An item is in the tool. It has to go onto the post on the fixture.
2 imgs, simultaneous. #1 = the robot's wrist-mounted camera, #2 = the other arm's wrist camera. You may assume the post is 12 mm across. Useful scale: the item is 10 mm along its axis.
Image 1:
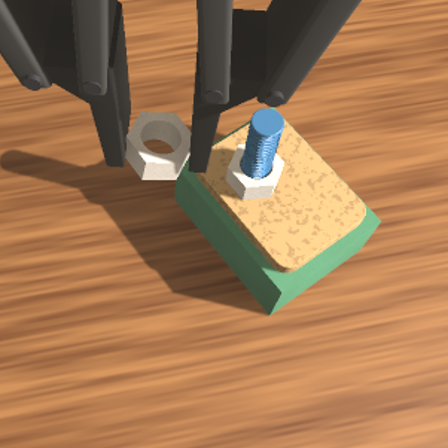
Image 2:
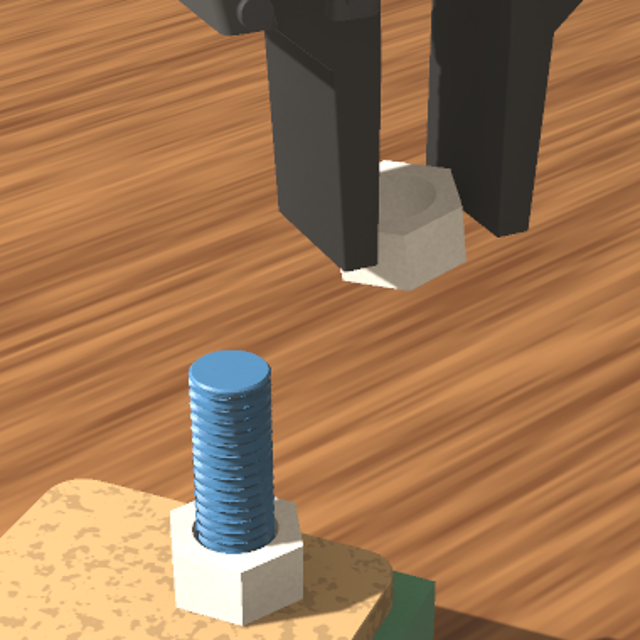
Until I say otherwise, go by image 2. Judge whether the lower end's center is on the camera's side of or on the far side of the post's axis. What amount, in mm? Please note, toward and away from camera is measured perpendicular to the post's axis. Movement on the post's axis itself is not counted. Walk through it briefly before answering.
Image 2: lower end at (399, 252), post at (229, 369)
Image 1: lower end at (156, 155), post at (267, 121)
Let g be the gap along the axis, d the offset away from image 2's camera, and s the offset to the right in image 2
s ≈ 25.2 mm
In image 2 it looks 17.4 mm out along the axis: 0.86 g + 0.51 d - 0.03 s = 17.4
In image 1 it looks -18.8 mm out along the axis: 0.6 g - 0.77 d + 0.2 s = -18.8
Solving: g = 1.9 mm, d = 32.4 mm
Final answer: 32.4 mm to the far side
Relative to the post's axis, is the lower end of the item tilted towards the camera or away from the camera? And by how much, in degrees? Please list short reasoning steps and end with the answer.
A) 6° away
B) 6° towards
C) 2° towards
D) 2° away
Lower end at (399, 252)
10 mm back along its center line: (394, 197)
If it were straight, that would be at (401, 194)
The difference has a component of 3.2 px towards the camera
At about 2.83 px/mm, that's 3.2 / 2.83 = 1.1 mm
Its rear end leans asin(1.1 / 10) = 6° that way, so its lower end points away from the camera
Final answer: A
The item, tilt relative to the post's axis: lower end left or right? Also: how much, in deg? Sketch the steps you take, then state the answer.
Lower end at (399, 252)
10 mm back along its center line: (394, 197)
If it were straight, that would be at (401, 194)
The difference has a component of 7.6 px left
At about 6.54 px/mm, that's 7.6 / 6.54 = 1.2 mm
Its rear end leans asin(1.2 / 10) = 7° that way, so its lower end points right
Final answer: 7° right
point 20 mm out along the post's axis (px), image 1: (277, 83)
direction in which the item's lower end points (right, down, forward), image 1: [-0.17, 0.41, 0.89]
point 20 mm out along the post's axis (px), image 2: (225, 241)
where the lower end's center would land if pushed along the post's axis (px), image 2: (399, 263)
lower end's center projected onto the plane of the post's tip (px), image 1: (156, 158)
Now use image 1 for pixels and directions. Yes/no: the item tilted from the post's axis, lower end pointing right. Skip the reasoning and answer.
no
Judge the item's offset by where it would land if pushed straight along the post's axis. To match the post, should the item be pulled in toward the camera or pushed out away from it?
Pushed out
